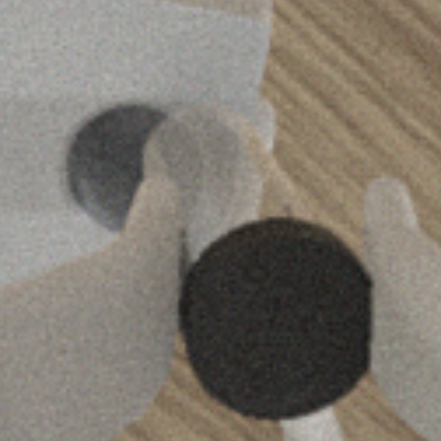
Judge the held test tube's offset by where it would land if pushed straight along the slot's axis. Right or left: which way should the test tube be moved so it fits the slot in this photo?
left
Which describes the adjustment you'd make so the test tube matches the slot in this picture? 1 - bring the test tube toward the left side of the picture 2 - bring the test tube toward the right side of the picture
1
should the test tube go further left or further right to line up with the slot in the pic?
further left
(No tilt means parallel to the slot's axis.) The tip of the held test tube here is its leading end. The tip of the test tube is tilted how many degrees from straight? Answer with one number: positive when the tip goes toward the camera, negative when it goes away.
-4.3°
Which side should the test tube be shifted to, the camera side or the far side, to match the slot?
The far side, 5.1 mm.
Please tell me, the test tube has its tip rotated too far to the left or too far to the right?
Too far to the left.
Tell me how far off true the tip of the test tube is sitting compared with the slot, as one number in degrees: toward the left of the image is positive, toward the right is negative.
10.5°
